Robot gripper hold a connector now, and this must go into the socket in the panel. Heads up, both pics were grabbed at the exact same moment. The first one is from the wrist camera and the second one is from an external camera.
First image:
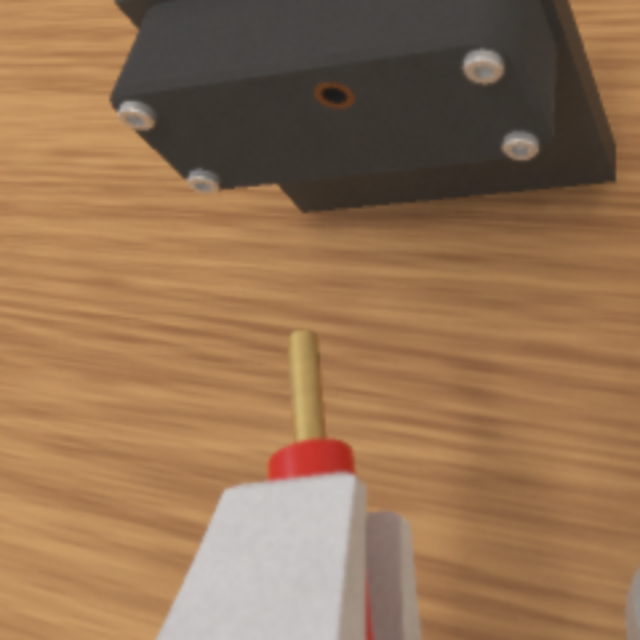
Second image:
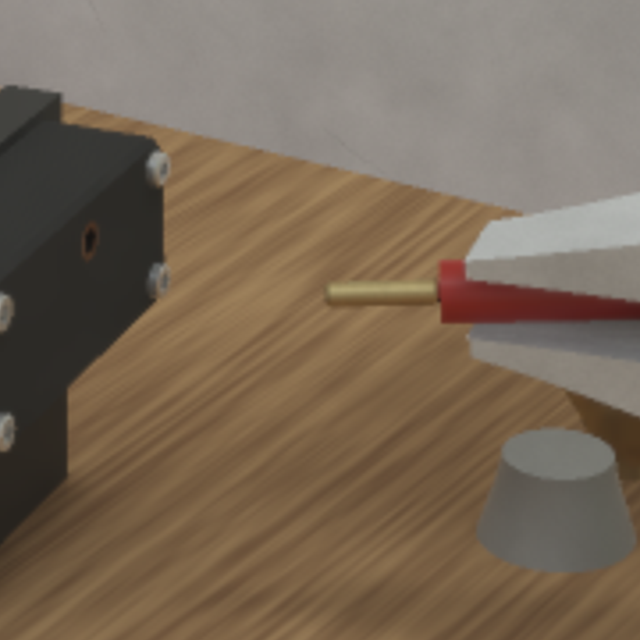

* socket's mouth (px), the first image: [334, 95]
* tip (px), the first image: [302, 334]
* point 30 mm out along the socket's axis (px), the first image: [294, 260]
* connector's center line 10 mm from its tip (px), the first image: [307, 400]
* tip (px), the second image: [325, 295]
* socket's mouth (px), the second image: [89, 241]
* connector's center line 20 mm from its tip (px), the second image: [453, 291]
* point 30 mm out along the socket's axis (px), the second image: [262, 271]
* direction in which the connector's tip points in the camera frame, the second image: [-0.98, 0.04, 0.20]
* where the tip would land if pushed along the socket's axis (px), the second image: [95, 253]
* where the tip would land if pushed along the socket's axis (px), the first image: [354, 105]
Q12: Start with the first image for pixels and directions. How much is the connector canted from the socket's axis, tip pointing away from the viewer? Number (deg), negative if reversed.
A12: 14
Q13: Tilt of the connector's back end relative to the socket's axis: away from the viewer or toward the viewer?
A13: toward
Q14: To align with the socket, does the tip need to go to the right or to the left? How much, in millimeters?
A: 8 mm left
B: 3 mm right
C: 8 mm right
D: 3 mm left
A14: D
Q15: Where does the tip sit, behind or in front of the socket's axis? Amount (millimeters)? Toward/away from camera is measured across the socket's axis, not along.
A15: 1 mm behind
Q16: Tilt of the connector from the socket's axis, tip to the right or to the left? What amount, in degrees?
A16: 14° left
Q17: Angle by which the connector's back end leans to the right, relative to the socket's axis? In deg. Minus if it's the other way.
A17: 14
